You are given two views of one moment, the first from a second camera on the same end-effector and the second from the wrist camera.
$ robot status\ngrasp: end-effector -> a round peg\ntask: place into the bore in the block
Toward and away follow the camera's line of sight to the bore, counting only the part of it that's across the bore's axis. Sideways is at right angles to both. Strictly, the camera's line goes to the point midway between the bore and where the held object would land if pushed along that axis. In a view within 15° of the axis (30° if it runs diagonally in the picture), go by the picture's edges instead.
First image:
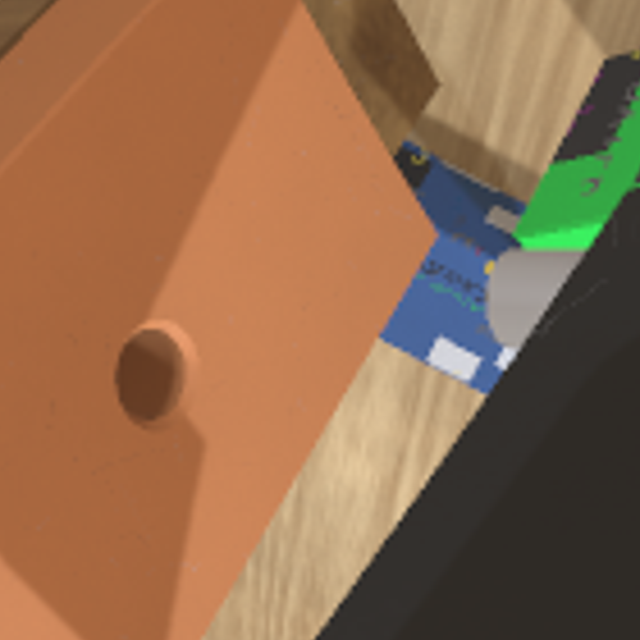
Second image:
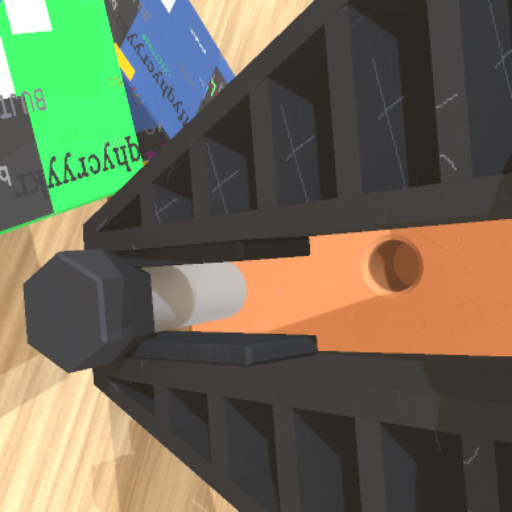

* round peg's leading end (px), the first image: (514, 299)
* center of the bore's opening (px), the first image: (158, 375)
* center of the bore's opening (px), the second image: (391, 266)
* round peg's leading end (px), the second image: (220, 289)
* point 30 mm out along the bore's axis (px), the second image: (324, 274)
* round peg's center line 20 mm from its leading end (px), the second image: (150, 299)
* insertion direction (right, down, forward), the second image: [0.60, -0.03, 0.80]
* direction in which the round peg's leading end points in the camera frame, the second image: [0.60, -0.04, 0.80]
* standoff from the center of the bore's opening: 38.9 mm
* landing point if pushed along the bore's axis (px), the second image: (320, 276)
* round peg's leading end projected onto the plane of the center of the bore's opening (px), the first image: (222, 275)
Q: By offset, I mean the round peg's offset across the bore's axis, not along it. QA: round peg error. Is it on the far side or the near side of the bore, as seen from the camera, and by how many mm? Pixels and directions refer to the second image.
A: Far side, 14.7 mm
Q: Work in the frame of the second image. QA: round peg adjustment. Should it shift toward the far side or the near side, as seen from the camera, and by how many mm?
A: Near side, 14.7 mm
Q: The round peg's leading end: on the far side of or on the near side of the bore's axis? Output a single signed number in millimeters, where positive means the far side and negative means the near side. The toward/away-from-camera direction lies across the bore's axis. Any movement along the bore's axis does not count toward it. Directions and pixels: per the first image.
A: 8.3
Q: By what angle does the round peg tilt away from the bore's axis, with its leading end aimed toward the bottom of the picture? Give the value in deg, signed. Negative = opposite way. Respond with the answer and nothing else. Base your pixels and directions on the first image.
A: 0.3
